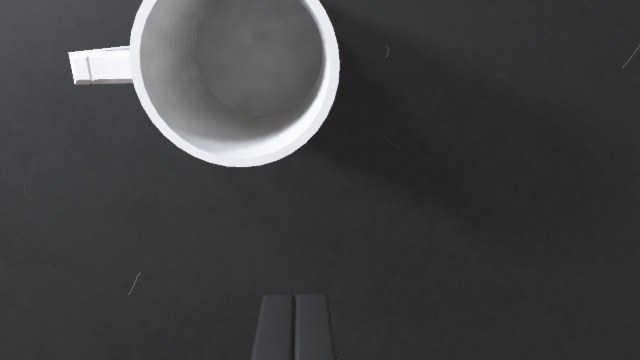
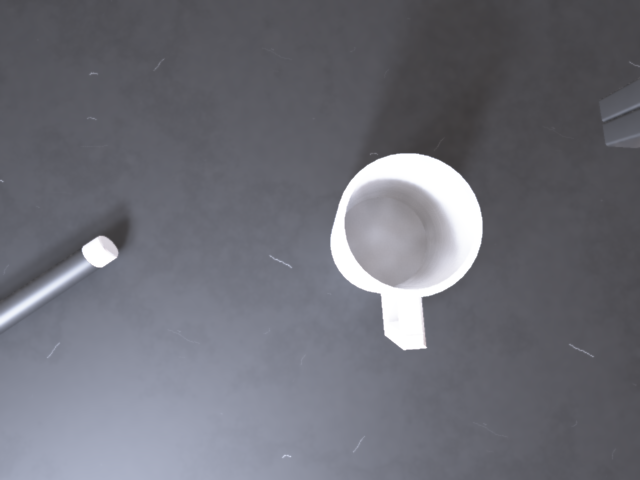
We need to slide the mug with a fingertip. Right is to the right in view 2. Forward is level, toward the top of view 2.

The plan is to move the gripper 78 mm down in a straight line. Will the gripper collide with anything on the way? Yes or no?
No
